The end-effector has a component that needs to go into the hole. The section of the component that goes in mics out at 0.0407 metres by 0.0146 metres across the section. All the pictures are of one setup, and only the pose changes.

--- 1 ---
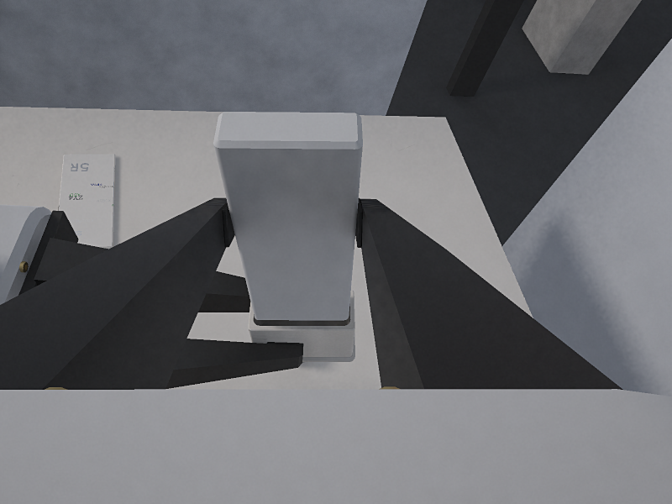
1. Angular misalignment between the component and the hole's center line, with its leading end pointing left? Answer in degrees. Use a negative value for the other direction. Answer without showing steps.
0
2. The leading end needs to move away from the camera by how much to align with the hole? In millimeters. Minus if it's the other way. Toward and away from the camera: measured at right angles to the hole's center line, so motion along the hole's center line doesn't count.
0.0
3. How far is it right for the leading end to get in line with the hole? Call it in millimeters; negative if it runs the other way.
0.0

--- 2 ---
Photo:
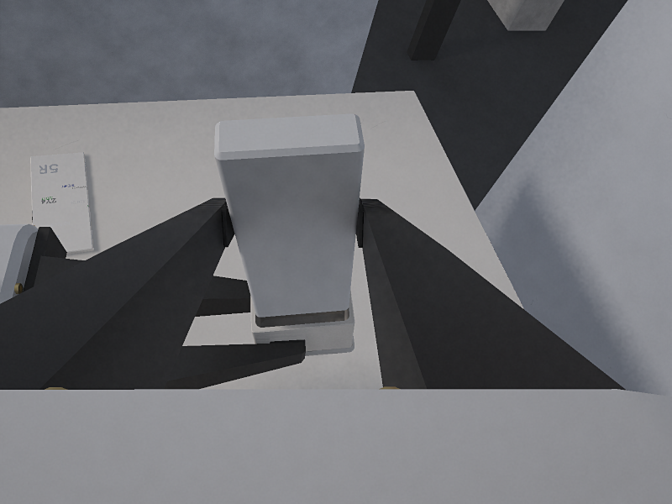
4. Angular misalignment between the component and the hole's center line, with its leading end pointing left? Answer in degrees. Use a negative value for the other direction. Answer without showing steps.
0
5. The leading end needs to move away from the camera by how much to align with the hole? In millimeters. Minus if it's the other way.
-0.1
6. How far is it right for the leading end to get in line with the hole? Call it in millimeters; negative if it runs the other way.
-0.1

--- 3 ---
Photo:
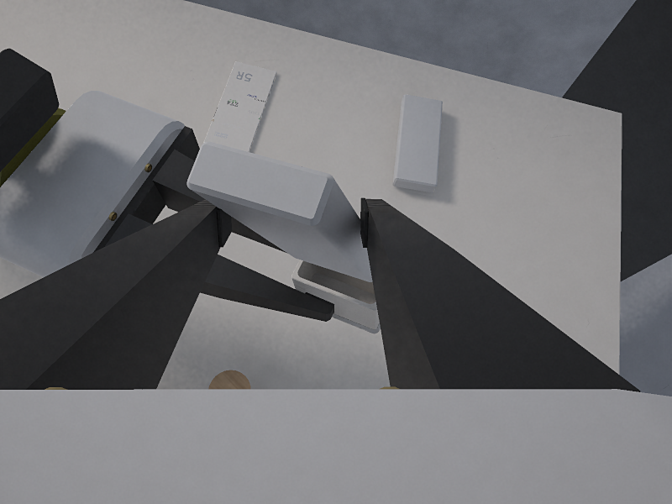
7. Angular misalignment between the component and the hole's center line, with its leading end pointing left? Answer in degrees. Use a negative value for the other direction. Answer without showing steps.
-11
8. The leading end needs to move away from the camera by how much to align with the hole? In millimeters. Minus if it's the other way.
0.3
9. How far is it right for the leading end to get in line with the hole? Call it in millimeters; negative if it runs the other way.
0.2

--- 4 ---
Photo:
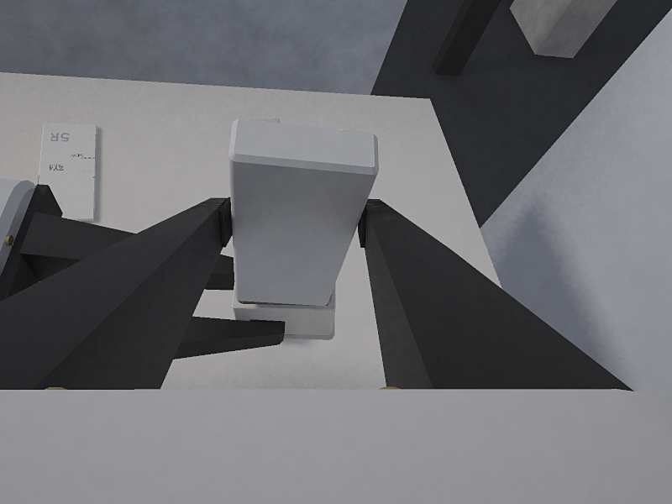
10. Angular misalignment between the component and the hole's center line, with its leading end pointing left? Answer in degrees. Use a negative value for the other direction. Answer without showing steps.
5
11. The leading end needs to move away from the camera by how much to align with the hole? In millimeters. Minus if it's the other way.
2.7
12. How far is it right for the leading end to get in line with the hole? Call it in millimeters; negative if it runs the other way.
1.1

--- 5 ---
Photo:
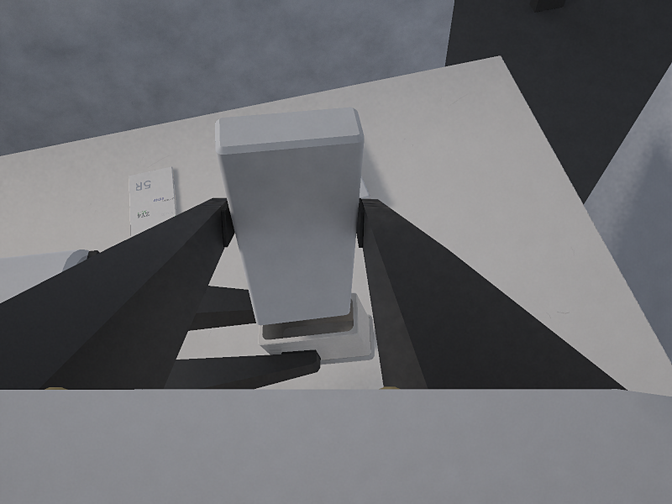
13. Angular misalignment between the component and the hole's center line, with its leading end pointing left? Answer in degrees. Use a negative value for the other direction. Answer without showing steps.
15
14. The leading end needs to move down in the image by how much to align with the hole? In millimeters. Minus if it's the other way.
2.3

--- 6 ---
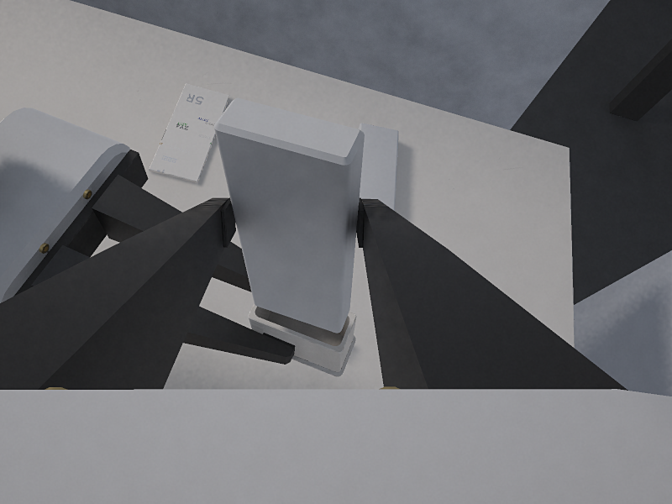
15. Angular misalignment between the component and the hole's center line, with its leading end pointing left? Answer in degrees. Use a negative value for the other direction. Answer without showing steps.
0
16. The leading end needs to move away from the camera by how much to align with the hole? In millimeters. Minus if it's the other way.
0.6
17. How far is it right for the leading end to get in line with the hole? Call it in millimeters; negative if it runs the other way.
-0.1

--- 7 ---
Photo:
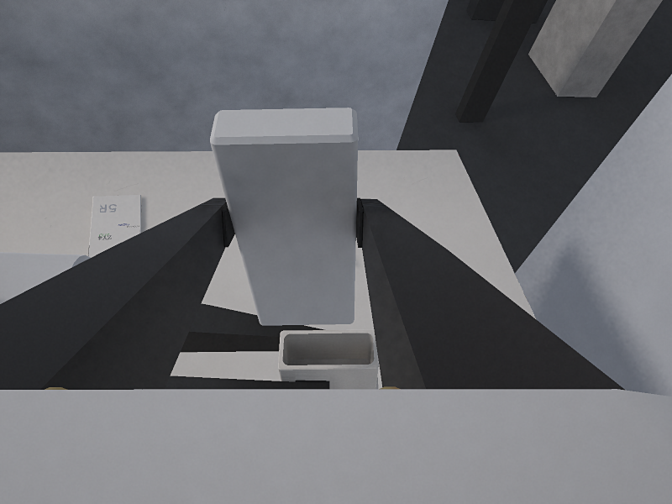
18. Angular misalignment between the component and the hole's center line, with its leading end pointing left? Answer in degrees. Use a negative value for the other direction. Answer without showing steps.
0
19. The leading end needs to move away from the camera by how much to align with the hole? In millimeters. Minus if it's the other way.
-5.5
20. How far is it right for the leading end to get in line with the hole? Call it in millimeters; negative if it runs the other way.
8.2

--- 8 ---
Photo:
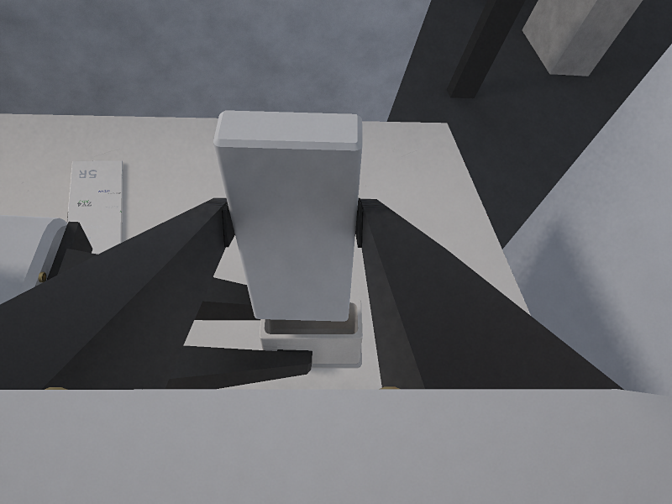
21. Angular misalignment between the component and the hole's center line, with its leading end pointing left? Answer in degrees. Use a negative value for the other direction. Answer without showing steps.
0
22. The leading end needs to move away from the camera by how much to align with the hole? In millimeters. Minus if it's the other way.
0.3
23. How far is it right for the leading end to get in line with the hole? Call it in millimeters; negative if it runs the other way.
3.9
